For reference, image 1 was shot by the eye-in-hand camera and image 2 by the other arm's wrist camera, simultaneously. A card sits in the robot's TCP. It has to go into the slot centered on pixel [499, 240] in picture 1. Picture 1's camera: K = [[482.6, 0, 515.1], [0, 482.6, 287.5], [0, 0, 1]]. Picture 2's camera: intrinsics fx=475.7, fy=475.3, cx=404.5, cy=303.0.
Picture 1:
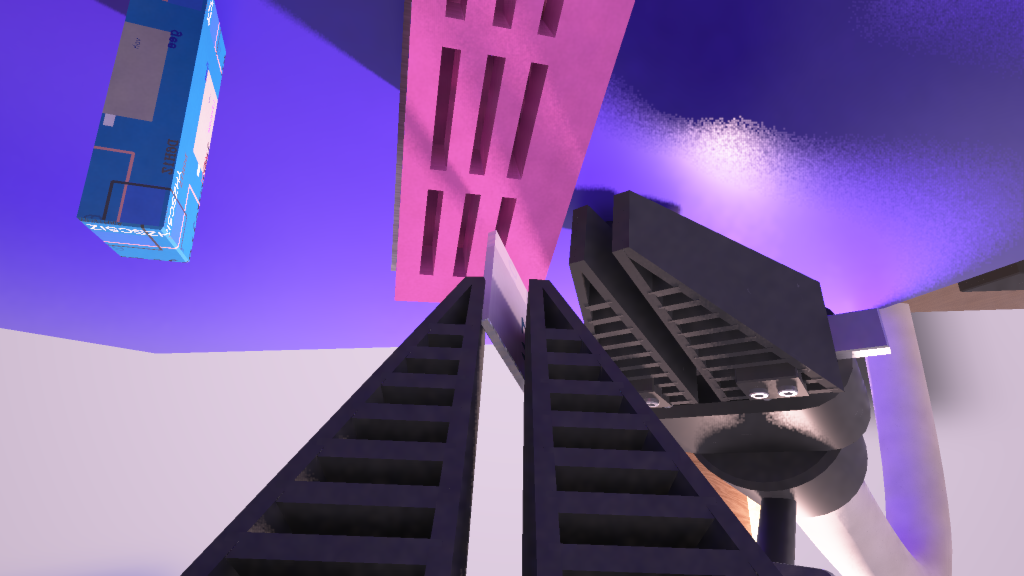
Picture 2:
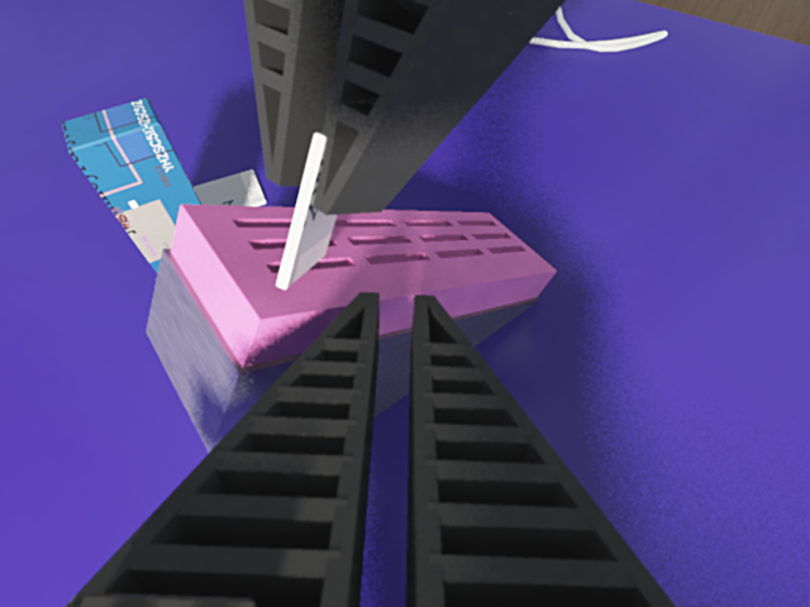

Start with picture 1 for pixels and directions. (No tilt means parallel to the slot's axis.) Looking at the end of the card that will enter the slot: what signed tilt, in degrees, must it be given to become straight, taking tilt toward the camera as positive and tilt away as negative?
4.4°

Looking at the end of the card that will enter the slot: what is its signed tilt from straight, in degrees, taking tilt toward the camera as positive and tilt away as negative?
-4.4°

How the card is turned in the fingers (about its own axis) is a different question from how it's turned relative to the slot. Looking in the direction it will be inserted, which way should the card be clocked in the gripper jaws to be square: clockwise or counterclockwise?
Clockwise

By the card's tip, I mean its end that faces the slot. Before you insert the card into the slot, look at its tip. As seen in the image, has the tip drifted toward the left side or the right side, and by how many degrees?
The right side, 8.8 degrees

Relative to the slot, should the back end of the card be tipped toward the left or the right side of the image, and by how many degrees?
Toward the right side, 8.8 degrees

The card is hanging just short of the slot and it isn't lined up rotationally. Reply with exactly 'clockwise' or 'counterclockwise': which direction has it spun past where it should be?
counterclockwise

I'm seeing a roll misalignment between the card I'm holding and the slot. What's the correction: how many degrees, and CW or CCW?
33.8° CW

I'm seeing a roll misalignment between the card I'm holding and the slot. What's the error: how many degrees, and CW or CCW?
33.8° CCW

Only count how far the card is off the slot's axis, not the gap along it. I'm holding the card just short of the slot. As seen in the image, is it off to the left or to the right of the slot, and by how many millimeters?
To the right, 1.4 mm

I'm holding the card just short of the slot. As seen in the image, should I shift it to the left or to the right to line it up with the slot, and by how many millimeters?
To the left, 1.4 mm

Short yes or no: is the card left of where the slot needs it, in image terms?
No

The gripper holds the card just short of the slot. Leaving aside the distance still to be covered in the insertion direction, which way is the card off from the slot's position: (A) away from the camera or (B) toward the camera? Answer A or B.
A

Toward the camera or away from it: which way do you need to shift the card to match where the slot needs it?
Toward
